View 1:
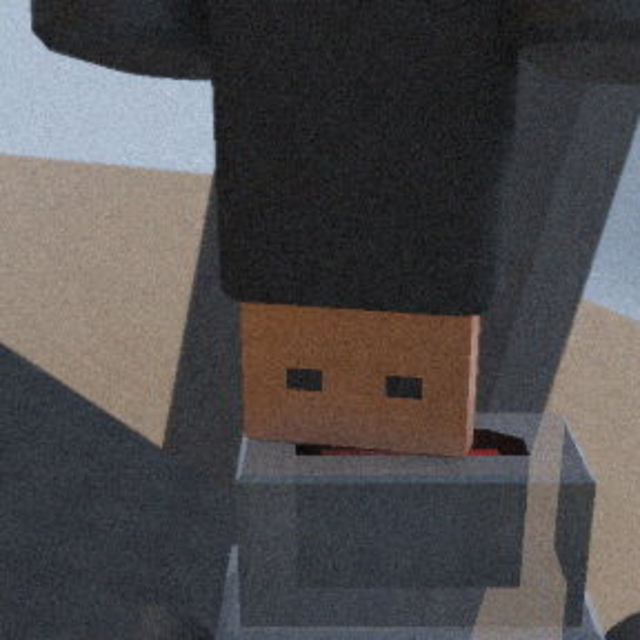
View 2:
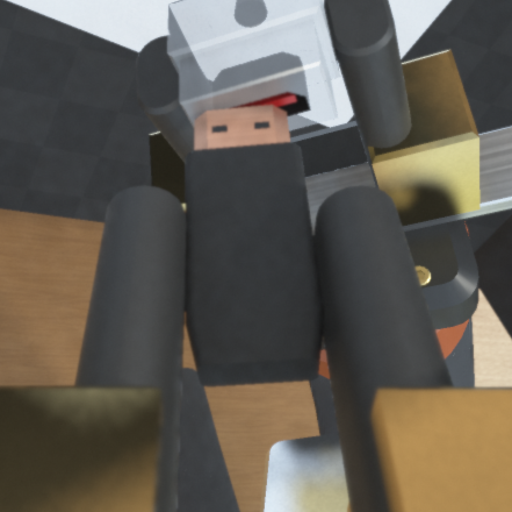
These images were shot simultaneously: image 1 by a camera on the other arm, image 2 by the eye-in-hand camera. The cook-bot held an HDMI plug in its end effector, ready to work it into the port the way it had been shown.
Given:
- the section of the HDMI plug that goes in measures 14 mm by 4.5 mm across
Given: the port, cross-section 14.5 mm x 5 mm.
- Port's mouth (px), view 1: [410, 442]
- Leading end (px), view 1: [361, 438]
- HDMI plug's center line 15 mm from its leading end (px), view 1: [364, 190]
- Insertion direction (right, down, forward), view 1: [0.00, 0.87, 0.49]
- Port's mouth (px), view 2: [260, 112]
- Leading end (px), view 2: [240, 117]
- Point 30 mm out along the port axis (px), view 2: [276, 282]
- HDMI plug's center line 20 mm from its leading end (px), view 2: [247, 223]
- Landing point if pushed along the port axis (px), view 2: [240, 116]
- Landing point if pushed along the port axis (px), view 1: [361, 441]
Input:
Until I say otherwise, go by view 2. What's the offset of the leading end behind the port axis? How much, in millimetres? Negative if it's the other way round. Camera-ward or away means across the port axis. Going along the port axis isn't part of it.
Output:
1
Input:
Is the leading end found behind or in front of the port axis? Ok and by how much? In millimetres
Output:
Behind, 1 mm
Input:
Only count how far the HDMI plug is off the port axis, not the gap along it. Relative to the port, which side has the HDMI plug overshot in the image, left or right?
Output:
Left
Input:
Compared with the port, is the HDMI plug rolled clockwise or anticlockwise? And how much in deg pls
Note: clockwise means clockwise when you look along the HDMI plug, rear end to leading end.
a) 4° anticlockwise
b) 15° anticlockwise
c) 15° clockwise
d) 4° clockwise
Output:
c
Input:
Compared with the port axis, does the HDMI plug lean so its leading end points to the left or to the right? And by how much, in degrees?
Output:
0°
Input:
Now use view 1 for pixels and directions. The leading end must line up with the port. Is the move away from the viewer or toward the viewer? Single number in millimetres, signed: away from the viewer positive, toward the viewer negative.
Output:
0
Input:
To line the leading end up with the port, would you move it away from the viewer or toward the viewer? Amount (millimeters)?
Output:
0 mm
